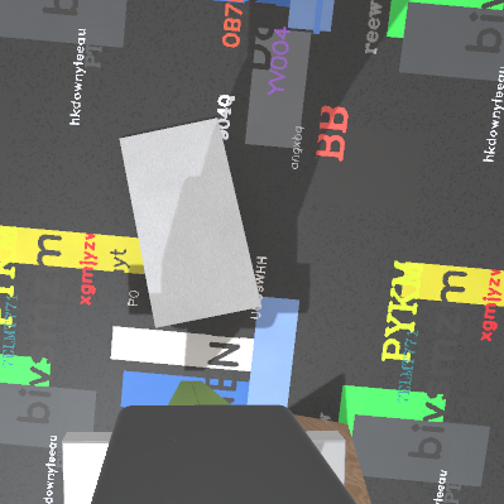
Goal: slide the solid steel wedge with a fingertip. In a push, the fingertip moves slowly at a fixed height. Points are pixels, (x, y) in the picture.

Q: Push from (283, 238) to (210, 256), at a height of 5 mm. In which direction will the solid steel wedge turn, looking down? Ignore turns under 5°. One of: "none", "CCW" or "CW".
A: CW
